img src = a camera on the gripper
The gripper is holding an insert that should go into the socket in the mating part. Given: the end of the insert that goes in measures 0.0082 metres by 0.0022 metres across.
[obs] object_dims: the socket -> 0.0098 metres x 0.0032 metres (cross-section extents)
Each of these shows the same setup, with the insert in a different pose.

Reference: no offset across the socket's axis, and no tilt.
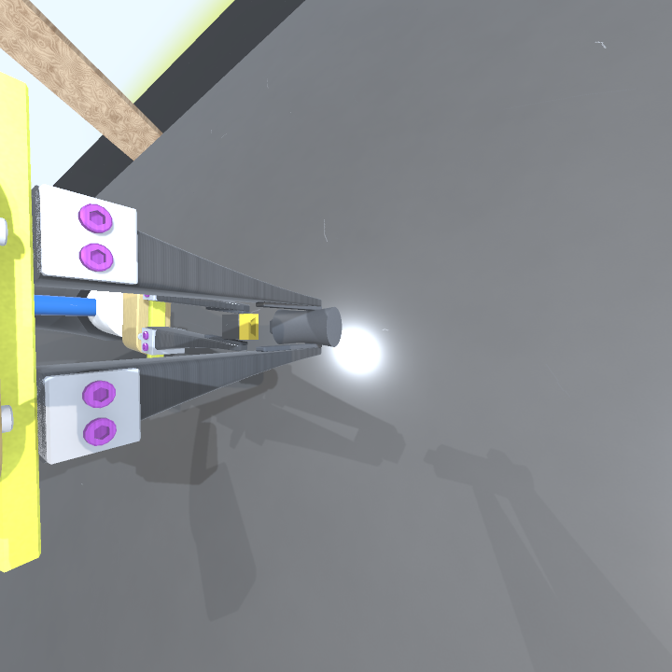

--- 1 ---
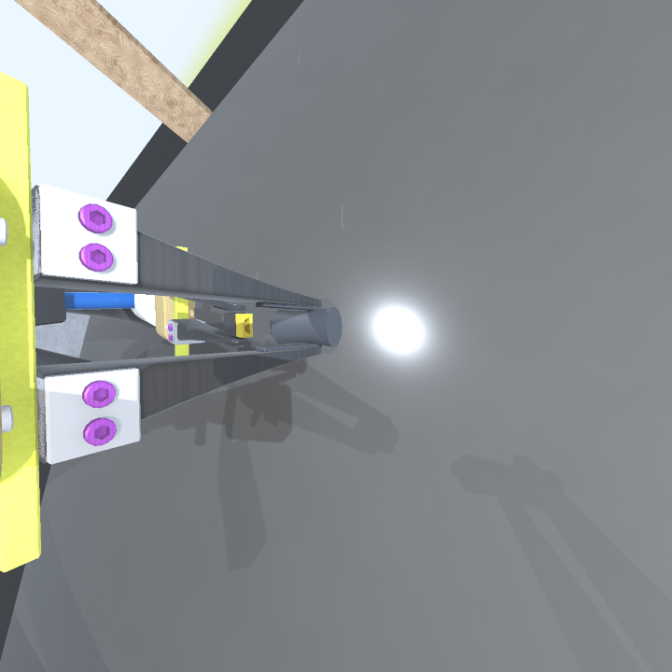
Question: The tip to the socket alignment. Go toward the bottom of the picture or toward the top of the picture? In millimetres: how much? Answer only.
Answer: 0.7 mm down

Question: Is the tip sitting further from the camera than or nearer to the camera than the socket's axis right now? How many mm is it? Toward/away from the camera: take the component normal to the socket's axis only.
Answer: 3.3 mm nearer

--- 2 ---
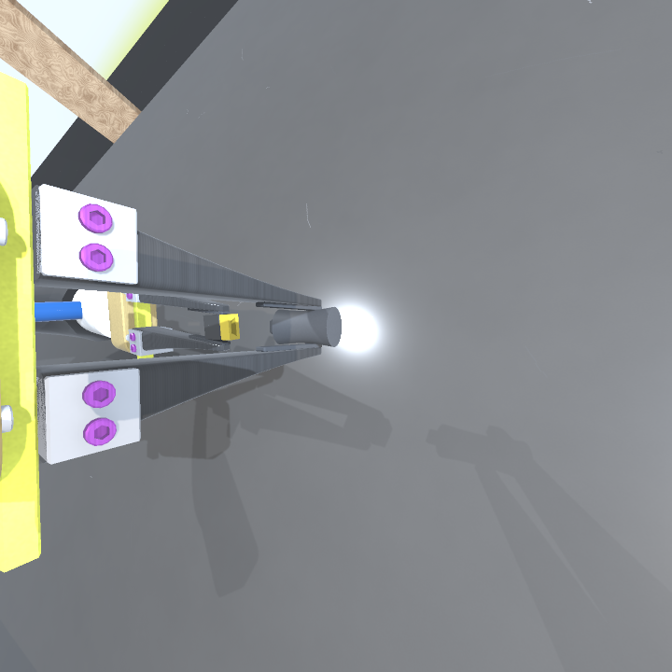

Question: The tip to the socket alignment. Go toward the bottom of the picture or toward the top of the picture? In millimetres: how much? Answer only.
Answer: 0.1 mm down

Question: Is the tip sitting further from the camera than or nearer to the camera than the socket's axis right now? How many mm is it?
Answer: 4.9 mm further

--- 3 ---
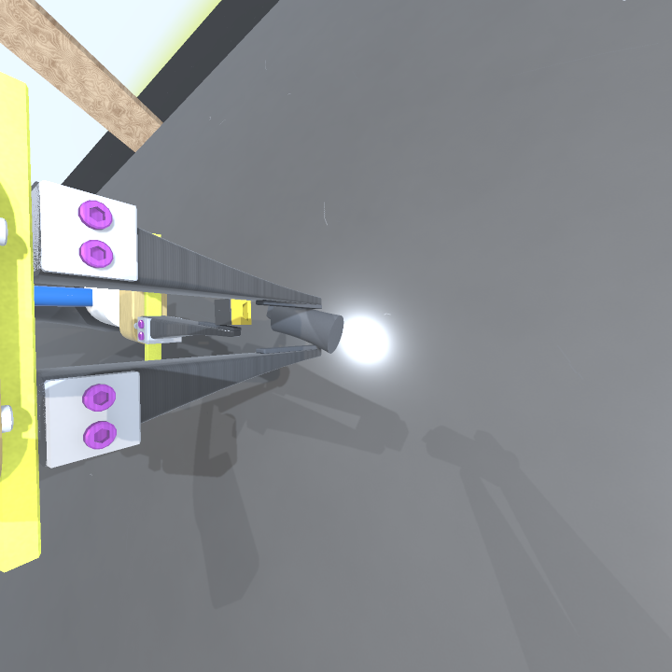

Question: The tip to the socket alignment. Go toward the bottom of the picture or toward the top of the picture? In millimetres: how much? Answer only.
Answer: 0.2 mm up

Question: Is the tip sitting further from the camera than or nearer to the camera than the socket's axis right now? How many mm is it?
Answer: 3.9 mm further

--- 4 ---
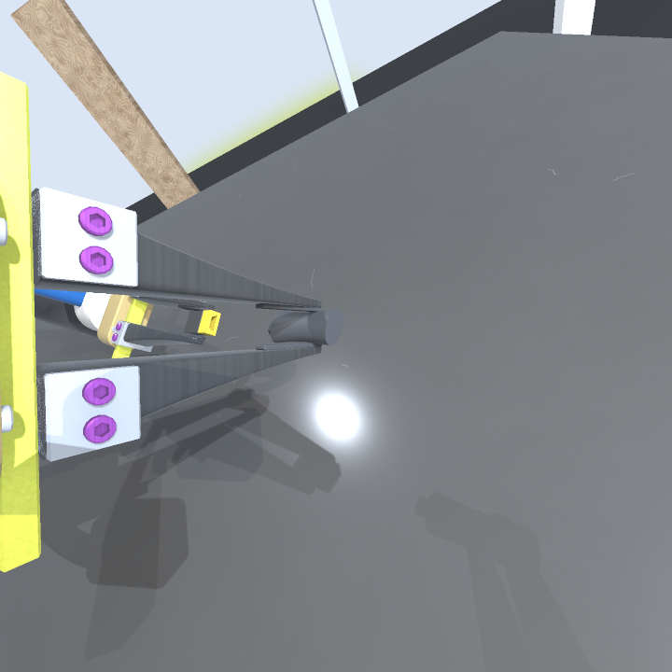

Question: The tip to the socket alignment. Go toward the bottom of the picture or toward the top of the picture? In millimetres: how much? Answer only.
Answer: 2.1 mm up

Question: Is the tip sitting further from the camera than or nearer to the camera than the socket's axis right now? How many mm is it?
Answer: 4.4 mm further

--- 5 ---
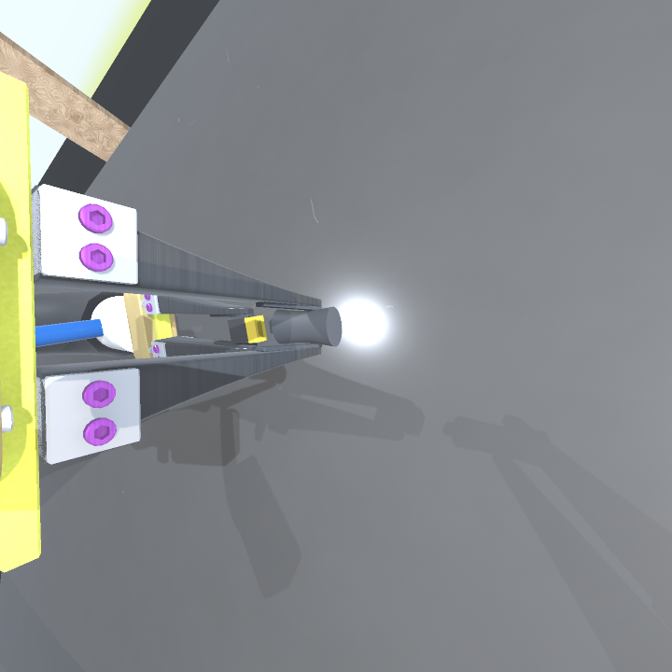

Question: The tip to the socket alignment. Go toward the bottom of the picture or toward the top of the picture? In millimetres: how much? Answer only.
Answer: 0.5 mm down

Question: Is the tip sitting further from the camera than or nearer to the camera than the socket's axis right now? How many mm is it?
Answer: 2.7 mm nearer

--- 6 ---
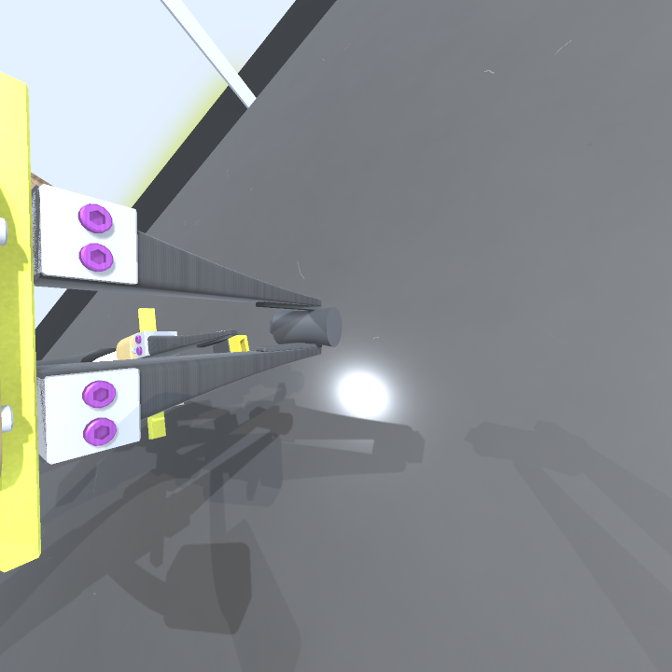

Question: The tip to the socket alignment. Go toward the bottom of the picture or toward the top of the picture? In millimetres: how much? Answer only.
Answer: 4.2 mm down

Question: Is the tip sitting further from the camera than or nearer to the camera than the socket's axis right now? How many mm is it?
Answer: 2.4 mm further

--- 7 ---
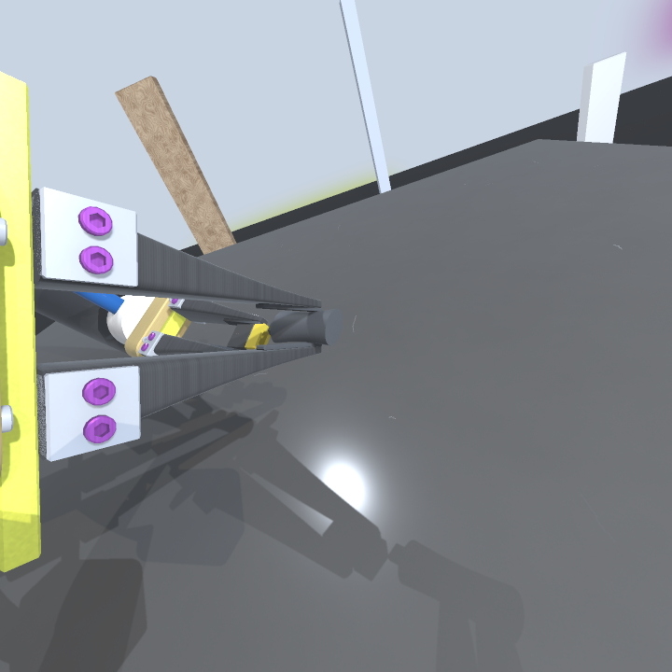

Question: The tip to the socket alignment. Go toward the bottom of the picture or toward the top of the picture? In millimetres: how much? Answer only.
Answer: 6.0 mm down

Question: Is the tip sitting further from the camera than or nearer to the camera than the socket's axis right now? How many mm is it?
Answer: 3.1 mm further
